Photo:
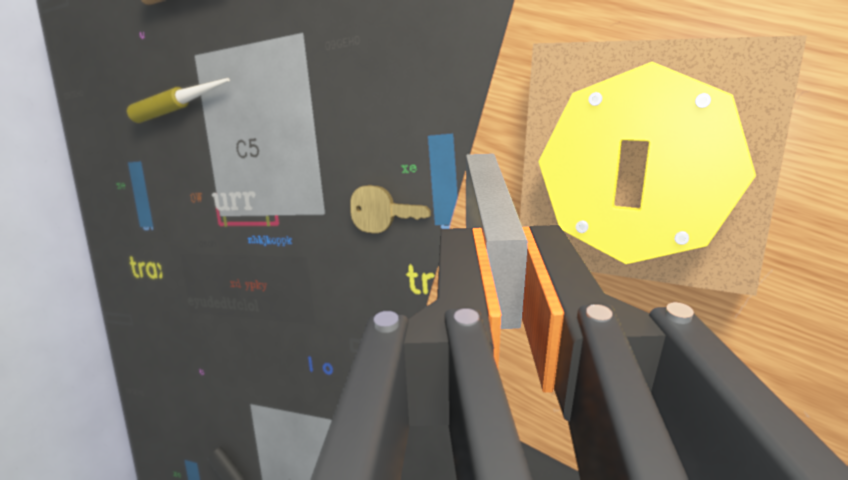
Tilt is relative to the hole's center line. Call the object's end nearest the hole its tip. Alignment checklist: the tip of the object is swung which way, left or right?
left
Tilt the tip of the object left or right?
Right
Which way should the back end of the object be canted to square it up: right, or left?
It should be canted left.
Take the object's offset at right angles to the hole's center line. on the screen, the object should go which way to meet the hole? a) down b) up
b
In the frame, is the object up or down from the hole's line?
It's down from the line in the frame.
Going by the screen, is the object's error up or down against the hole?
The error is down on the screen.
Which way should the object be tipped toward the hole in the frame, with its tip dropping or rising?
dropping
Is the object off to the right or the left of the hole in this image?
The left
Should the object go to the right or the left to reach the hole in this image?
The right
